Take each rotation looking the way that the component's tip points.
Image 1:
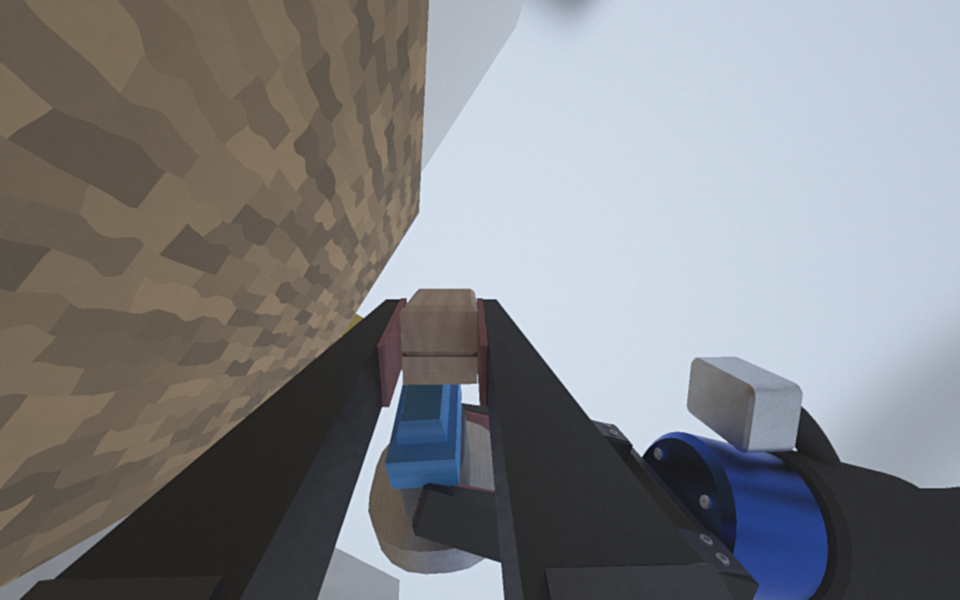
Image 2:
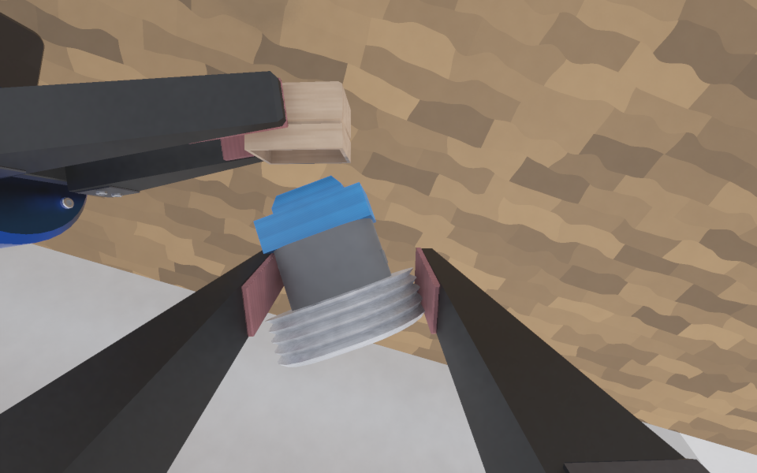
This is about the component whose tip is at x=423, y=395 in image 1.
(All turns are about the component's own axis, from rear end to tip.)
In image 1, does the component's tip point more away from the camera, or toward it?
toward
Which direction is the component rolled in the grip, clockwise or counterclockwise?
counterclockwise
